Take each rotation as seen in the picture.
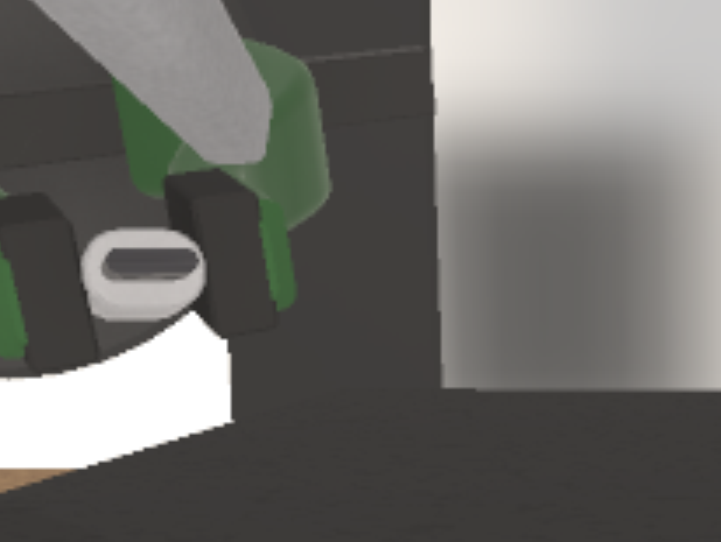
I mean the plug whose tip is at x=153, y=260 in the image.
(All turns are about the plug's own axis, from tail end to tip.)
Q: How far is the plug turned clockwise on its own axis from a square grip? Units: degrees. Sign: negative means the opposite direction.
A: 10

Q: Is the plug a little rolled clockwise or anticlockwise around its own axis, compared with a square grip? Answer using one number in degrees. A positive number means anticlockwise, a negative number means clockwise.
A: -10
